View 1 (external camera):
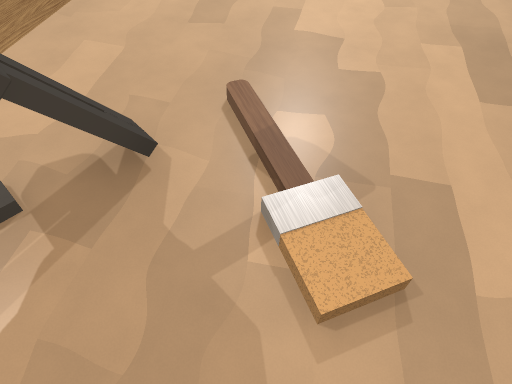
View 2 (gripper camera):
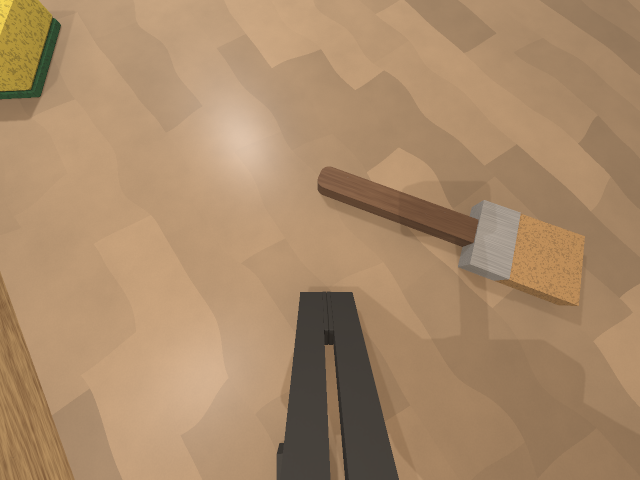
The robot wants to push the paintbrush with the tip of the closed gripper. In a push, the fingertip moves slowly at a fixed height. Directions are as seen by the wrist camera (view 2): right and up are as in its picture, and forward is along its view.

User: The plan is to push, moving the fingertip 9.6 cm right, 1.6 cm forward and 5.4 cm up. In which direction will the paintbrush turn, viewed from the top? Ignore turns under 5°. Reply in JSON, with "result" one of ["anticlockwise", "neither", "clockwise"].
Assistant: {"result": "clockwise"}
